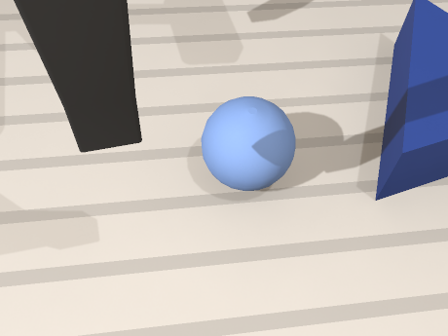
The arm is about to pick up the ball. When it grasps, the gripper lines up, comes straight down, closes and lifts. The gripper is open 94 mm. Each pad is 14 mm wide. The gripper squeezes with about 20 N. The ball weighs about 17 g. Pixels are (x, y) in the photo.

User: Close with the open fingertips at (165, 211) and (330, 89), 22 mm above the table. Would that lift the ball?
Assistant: Yes.
